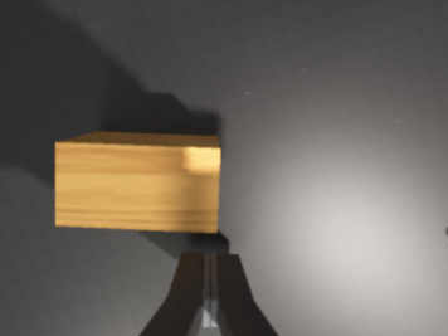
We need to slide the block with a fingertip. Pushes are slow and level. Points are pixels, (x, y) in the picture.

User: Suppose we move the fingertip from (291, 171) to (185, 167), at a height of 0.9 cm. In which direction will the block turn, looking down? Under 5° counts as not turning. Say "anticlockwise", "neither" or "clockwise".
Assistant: neither
